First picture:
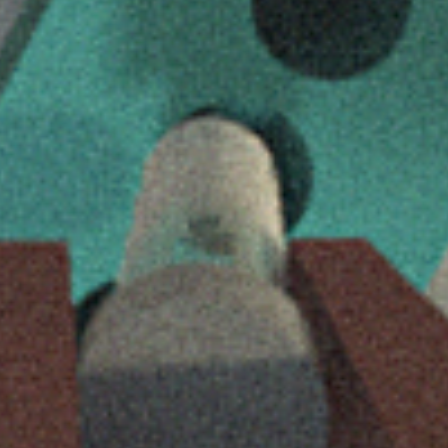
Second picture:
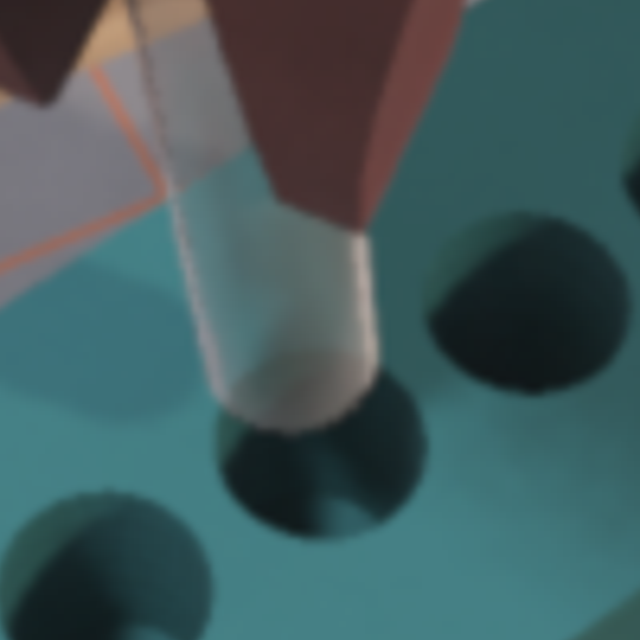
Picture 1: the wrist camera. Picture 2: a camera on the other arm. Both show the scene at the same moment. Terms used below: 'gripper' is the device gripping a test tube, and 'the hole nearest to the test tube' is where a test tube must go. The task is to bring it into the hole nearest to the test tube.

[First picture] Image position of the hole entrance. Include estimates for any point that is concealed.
(234, 179)
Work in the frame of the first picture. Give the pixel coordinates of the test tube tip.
(208, 181)
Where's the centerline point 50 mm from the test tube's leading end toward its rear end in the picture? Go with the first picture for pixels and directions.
(198, 379)
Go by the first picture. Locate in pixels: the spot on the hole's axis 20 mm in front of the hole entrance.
(262, 233)
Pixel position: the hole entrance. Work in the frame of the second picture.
(320, 443)
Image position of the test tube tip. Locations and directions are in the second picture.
(291, 362)
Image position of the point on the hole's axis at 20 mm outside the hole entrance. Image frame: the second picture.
(333, 306)
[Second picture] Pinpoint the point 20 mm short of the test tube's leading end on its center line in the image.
(266, 202)
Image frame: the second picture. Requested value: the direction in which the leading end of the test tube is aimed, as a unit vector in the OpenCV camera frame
[0.15, 0.47, 0.87]
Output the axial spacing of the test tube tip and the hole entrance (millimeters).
7.3 mm
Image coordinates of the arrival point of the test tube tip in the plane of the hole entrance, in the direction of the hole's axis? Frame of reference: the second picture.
(288, 409)
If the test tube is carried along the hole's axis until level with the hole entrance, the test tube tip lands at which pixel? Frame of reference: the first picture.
(200, 164)
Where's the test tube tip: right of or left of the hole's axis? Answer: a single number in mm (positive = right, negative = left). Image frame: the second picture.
-2.4
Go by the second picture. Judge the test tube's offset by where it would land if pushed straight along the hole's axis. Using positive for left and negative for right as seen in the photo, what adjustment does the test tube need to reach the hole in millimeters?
-2.4 mm
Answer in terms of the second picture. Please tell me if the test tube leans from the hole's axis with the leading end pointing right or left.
right
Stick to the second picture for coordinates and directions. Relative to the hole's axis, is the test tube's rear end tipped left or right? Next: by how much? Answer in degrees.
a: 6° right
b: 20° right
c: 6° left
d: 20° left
c
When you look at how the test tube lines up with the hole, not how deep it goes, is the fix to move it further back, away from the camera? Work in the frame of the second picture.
No
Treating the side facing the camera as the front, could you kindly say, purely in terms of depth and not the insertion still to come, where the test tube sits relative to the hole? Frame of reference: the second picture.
Behind it
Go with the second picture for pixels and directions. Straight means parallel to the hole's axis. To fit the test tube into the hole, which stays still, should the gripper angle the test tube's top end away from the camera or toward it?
Angle the top end 2 degrees toward the camera.
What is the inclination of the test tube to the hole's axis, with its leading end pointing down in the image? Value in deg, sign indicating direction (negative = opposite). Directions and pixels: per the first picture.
-1
